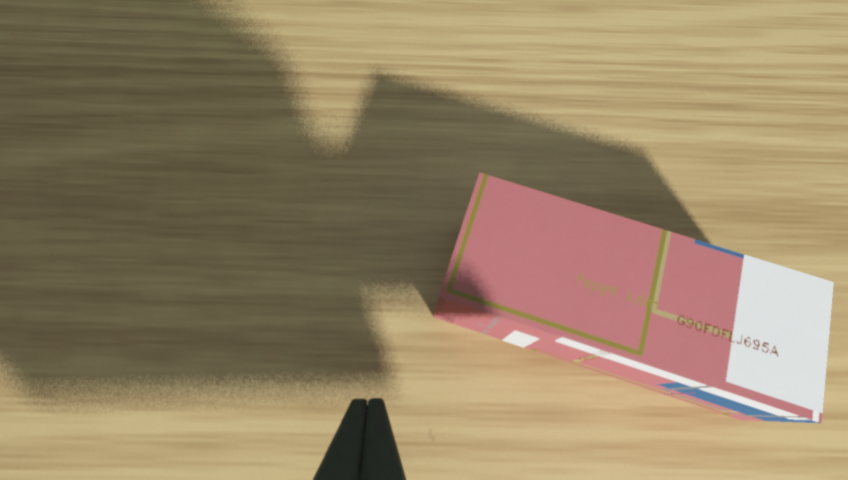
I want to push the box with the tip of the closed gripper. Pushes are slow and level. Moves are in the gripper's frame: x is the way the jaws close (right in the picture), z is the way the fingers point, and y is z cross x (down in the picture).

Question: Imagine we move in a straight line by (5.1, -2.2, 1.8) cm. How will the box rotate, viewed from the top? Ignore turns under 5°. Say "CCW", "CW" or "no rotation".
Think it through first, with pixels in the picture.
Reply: The push goes from (368, 408) to (577, 279).
In the picture, it goes mostly right.
The center of mass is at (615, 301). Projected to the push's height, it's at (607, 305).
The push's line passes above the center of mass.
Pushing right, above the center of mass, turns it clockwise.
Answer: CW

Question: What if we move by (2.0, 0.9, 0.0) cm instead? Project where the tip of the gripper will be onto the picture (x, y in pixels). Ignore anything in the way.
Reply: (457, 436)

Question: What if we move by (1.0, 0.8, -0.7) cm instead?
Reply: (413, 456)
